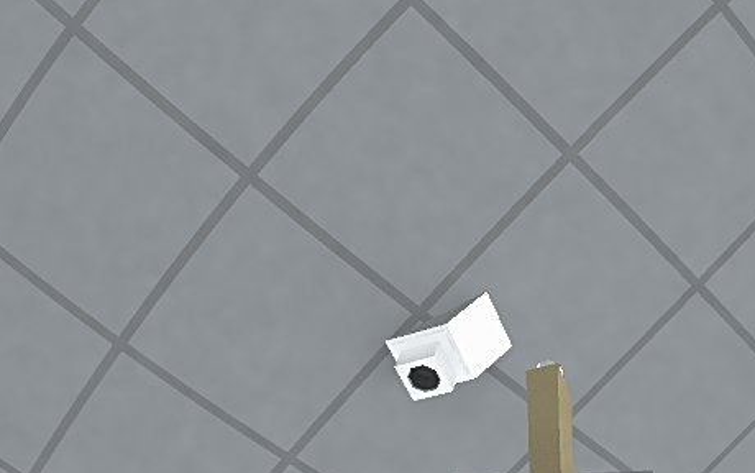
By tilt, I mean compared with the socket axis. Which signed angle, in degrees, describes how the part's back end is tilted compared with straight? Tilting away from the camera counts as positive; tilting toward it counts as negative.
-2°

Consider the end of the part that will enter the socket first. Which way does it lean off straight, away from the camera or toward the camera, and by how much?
Away from the camera, 2°

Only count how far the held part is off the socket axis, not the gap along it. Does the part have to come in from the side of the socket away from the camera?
No

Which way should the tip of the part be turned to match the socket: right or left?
Right

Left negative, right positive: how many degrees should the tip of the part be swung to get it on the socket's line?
4°

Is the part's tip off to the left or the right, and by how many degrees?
The left, 4°

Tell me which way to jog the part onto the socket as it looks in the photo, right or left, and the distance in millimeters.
Left, 26.4 millimeters
